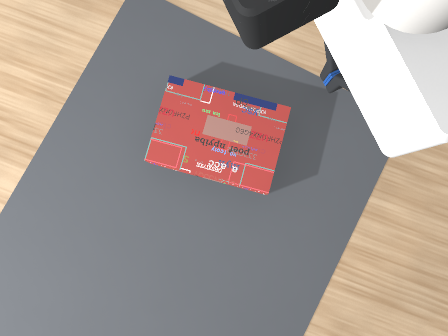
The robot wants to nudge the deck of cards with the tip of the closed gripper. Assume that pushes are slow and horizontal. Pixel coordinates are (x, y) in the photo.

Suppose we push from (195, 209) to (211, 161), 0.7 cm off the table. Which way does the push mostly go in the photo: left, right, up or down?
up

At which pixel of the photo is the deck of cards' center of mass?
(218, 136)

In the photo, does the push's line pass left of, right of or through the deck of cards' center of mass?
Through it

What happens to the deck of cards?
It slides along with almost no turn.
